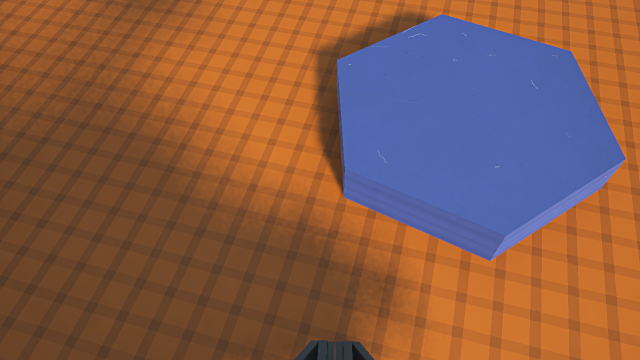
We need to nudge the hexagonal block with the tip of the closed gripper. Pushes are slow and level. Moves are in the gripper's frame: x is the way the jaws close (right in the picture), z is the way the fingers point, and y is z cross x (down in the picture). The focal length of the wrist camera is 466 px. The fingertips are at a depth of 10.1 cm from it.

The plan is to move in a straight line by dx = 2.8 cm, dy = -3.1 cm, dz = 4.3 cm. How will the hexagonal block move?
It slides along with almost no turn.

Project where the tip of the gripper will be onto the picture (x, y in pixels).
(437, 160)

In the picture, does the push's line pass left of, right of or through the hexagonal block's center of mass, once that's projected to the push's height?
Through it
